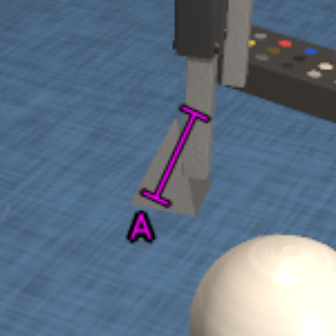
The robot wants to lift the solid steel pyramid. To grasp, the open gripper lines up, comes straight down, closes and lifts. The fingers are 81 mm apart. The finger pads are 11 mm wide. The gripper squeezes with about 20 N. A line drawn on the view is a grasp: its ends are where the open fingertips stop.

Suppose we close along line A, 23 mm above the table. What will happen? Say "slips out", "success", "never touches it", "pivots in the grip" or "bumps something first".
success
